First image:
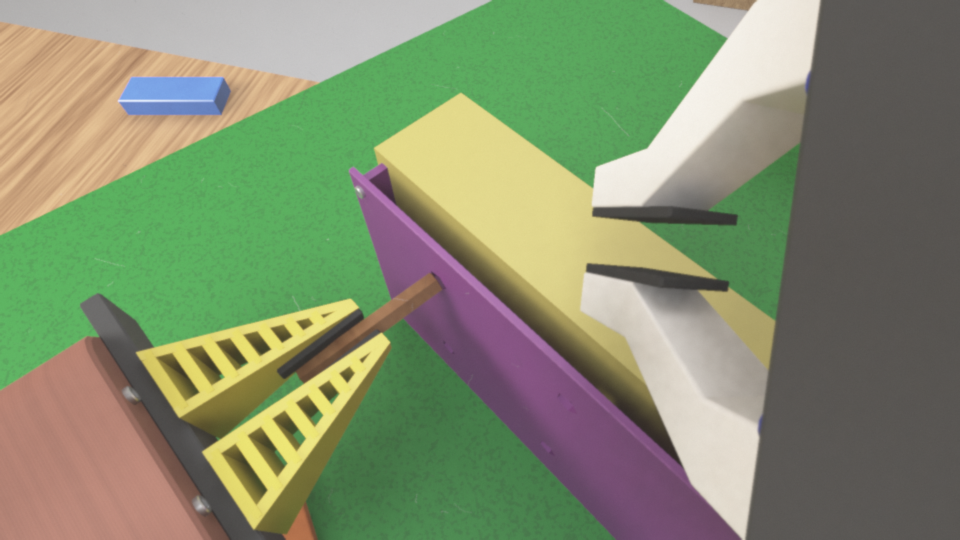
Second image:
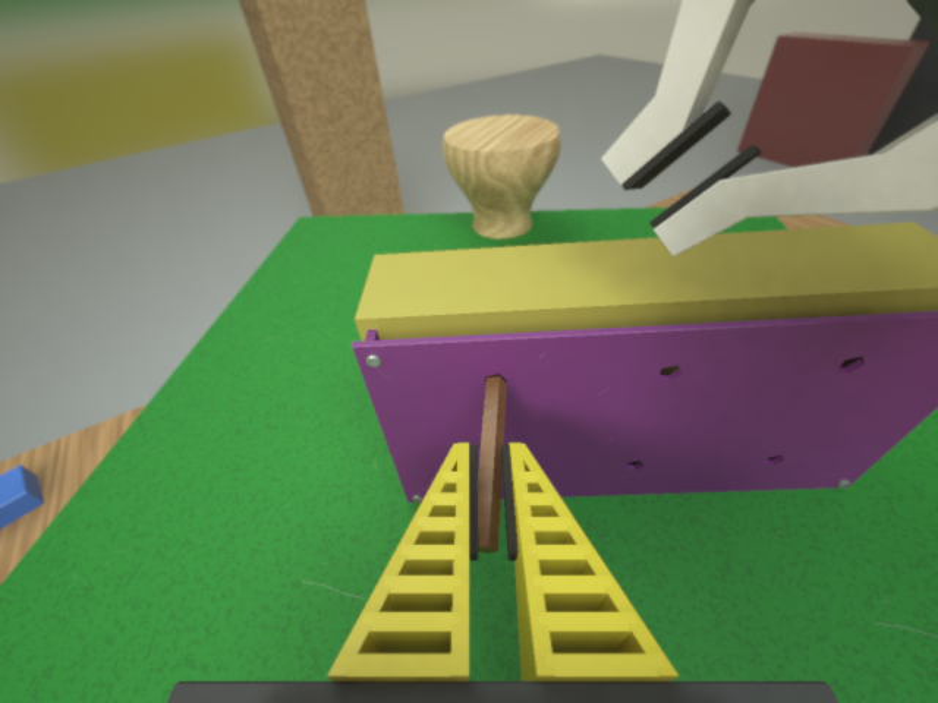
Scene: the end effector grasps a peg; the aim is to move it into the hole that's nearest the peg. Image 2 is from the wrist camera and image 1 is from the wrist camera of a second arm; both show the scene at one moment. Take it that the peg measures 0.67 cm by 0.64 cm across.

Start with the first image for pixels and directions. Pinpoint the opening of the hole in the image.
[438, 280]
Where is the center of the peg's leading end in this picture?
[436, 281]
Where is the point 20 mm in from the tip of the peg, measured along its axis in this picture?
[383, 319]
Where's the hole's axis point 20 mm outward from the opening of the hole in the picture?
[388, 320]
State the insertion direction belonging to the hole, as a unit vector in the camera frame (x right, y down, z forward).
[0.73, -0.59, 0.35]
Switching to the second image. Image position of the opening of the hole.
[495, 381]
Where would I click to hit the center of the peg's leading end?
[495, 381]
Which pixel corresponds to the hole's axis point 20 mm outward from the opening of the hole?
[498, 434]
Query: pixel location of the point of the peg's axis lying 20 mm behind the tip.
[491, 439]
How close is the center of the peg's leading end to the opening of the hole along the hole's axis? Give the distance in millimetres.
1 mm
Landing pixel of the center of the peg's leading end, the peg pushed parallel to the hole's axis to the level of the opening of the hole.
[495, 380]
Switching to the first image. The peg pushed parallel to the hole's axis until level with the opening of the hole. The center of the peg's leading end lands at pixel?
[438, 279]
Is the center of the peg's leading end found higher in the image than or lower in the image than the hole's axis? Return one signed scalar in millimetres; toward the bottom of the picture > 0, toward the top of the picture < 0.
0
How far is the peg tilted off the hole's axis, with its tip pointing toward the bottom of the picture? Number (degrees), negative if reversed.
2
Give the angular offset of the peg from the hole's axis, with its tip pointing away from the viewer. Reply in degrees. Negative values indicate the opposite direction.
-9
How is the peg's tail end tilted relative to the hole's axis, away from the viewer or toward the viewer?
away
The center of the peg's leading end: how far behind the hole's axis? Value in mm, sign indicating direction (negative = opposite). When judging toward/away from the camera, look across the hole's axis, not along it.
-1
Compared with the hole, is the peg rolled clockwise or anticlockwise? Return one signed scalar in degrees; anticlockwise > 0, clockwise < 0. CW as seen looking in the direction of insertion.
-4
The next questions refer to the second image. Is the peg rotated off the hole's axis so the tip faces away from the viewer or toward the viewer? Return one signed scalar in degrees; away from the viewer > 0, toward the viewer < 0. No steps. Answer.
-7
